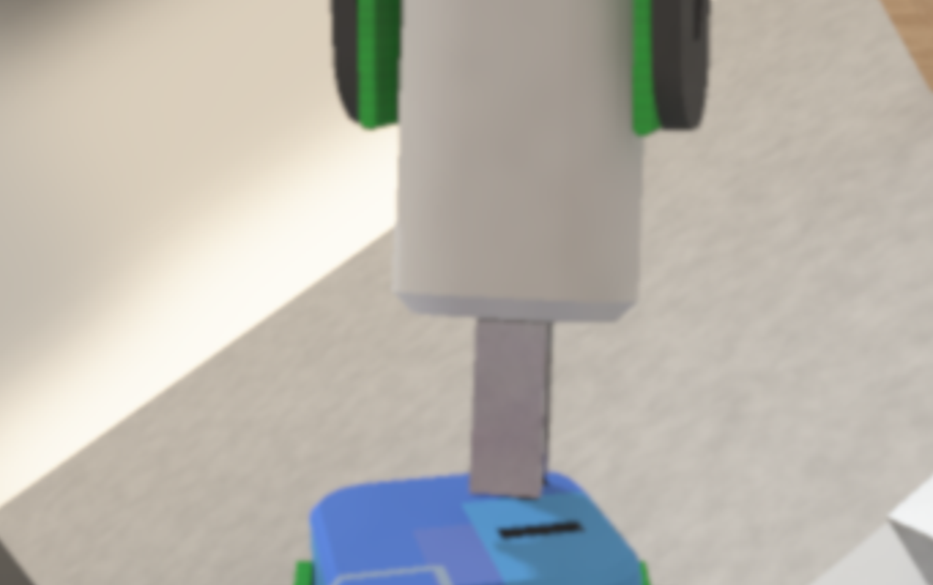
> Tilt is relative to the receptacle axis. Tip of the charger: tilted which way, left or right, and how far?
4° to the left
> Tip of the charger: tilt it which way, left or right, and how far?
4° to the right
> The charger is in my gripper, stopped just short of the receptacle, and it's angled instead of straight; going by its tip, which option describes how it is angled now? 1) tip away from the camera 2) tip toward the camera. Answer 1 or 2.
2
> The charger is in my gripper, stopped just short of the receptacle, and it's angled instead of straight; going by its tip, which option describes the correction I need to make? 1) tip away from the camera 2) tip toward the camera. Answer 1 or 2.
1
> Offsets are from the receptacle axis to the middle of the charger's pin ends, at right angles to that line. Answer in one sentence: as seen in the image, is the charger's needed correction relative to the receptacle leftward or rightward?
Its needed correction is rightward.
